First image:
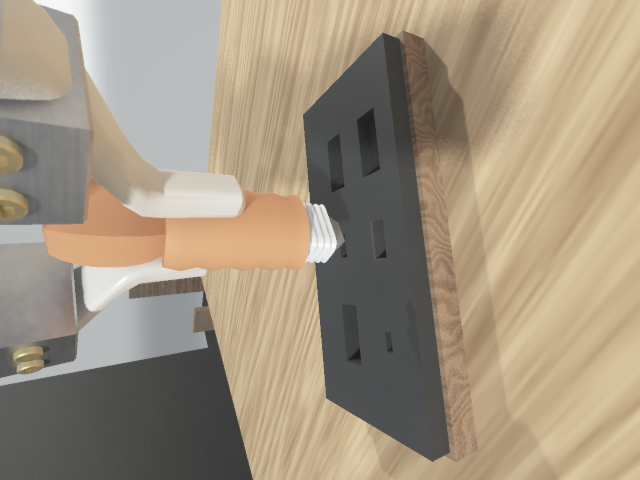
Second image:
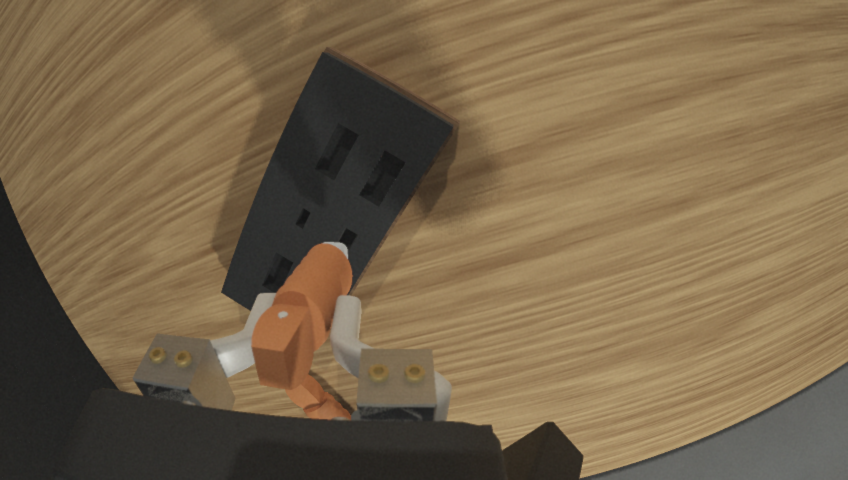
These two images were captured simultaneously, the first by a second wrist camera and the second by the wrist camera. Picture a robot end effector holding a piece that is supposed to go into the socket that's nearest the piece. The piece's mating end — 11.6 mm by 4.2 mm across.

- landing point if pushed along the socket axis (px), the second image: (348, 240)
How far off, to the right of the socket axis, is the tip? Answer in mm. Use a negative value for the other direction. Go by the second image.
+1.5
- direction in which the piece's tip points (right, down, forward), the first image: [0.88, 0.05, 0.48]
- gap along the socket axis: 15.8 mm
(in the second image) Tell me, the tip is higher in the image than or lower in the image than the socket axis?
higher
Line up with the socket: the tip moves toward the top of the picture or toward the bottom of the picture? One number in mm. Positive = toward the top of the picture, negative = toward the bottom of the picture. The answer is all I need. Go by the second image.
-1.4
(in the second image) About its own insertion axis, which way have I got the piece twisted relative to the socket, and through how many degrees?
Counterclockwise, through 29.0 degrees.
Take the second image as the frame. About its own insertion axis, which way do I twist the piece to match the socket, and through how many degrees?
Clockwise, through 29.0 degrees.
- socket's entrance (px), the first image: (378, 239)
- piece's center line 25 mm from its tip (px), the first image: (263, 229)
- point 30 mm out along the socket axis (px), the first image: (298, 241)
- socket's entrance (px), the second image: (344, 243)
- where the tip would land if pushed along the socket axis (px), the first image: (378, 233)
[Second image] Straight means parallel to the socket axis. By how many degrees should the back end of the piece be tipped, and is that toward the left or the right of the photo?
1.7°, toward the left.
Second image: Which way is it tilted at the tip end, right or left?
left
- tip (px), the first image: (339, 234)
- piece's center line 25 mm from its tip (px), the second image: (320, 285)
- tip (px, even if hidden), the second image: (338, 256)
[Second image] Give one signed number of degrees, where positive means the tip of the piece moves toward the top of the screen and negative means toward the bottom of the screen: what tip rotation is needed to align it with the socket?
3.4
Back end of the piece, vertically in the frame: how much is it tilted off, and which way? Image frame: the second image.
3.4°, up
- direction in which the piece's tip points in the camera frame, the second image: [0.05, -0.36, 0.93]
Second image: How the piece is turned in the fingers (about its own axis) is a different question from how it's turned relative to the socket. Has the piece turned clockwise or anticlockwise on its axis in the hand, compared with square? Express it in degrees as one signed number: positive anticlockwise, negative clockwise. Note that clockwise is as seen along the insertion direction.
-0.3
